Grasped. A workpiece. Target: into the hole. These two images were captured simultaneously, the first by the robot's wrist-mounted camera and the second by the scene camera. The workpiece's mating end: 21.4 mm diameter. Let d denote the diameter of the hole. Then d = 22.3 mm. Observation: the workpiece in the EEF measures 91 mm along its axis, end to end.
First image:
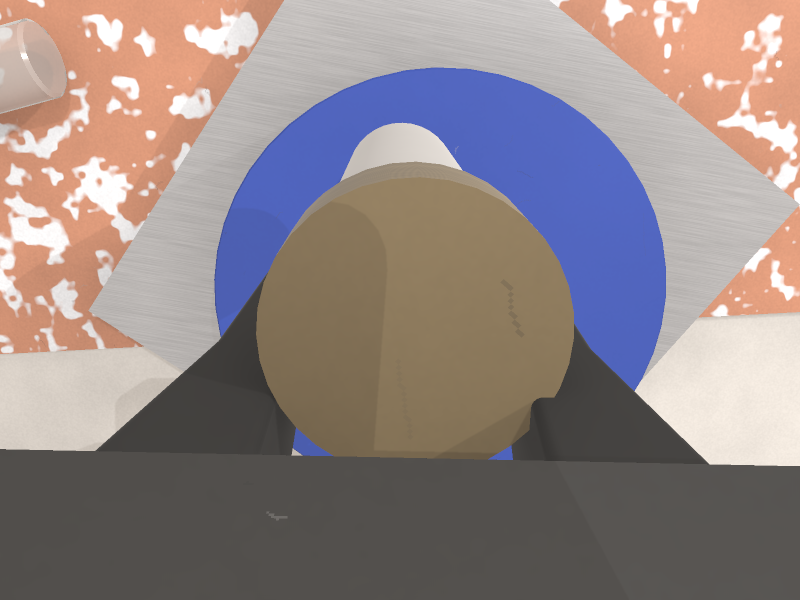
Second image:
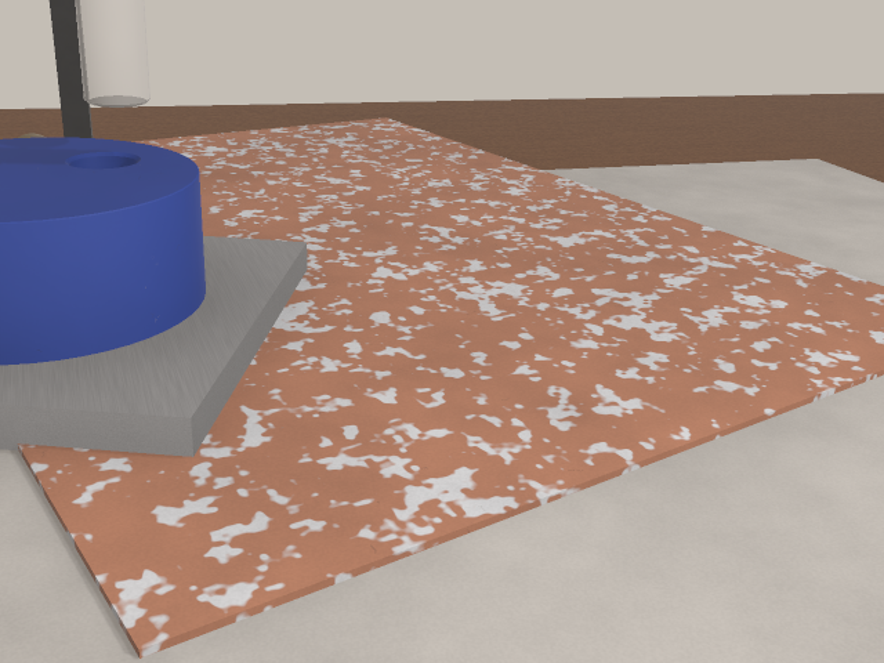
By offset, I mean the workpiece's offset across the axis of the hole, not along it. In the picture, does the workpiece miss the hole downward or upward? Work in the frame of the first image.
It misses upward in the picture.
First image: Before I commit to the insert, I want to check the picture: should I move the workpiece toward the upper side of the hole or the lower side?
Move it toward the lower side in the picture.
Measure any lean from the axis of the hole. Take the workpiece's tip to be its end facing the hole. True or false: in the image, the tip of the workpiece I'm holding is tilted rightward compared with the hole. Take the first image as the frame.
False
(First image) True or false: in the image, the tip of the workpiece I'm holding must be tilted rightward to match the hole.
True
